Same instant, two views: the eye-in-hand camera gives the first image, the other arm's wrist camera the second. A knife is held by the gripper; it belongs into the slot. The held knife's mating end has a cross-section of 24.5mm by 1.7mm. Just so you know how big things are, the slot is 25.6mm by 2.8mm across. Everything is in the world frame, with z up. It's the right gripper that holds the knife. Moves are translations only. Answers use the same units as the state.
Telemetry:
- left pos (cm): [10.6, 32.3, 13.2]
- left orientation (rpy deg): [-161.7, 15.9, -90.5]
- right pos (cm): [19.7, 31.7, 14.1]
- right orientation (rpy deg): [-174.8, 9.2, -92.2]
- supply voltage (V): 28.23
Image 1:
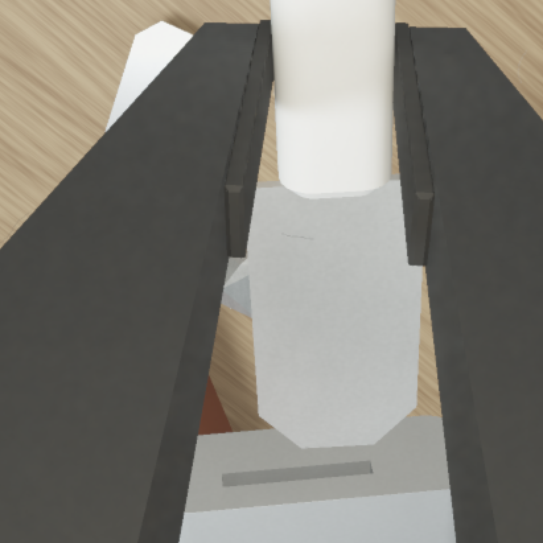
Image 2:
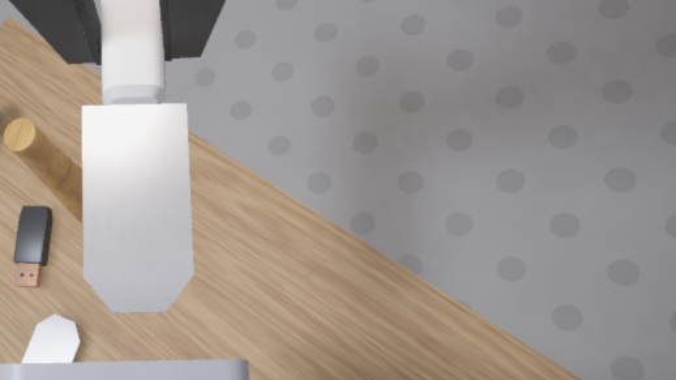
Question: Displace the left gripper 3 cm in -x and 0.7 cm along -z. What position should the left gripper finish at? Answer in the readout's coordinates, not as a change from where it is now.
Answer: [7.6, 32.3, 12.5]
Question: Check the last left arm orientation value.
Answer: [-161.7, 15.9, -90.5]
